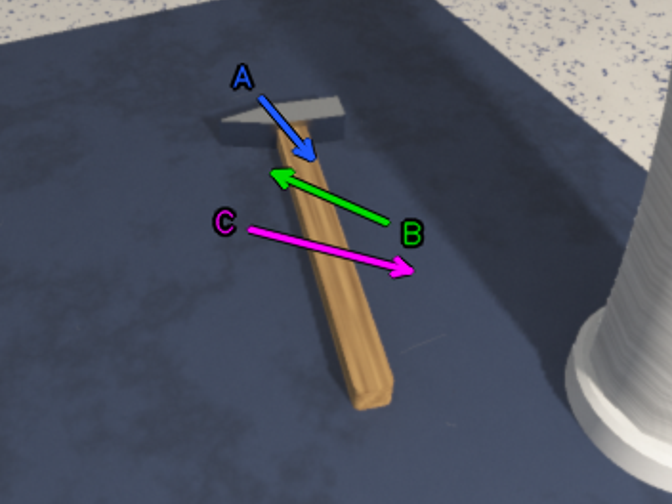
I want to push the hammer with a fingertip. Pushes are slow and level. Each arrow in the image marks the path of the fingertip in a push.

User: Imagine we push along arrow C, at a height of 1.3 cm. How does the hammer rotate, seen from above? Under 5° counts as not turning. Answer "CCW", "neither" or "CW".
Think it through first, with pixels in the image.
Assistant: The push goes from [250, 229] to [409, 270].
In the image, it goes mostly right.
The center of mass is at [296, 138].
The push's line passes below the center of mass.
Pushing right, below the center of mass, turns it counterclockwise.
Answer: CCW
